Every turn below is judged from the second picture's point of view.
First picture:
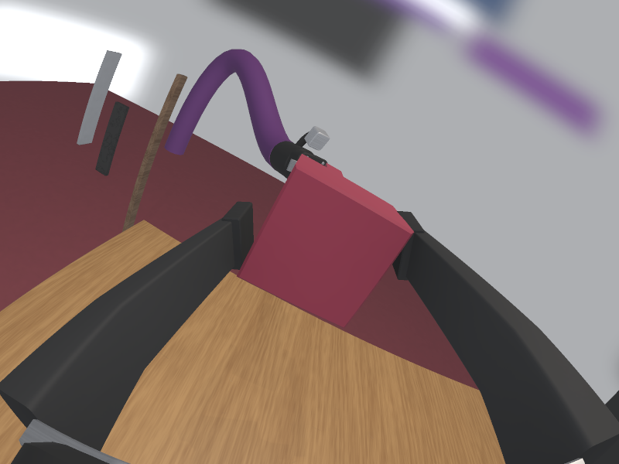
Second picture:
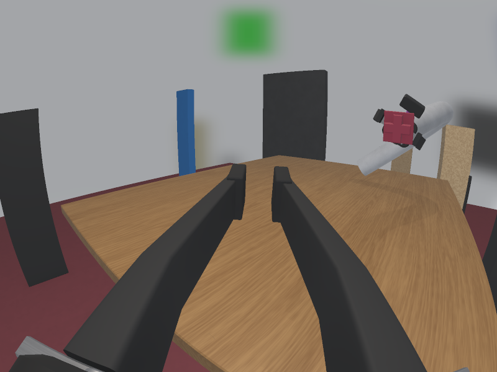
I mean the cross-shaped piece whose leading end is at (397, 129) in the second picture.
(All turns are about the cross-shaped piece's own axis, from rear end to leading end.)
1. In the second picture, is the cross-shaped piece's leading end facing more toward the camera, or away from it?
toward
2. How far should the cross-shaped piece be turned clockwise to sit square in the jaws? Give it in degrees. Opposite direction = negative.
26
